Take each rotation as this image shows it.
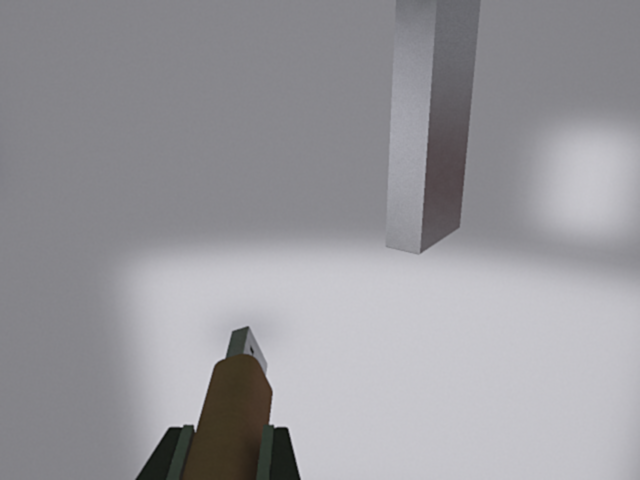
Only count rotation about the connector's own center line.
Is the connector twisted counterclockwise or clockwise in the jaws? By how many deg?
20° counterclockwise
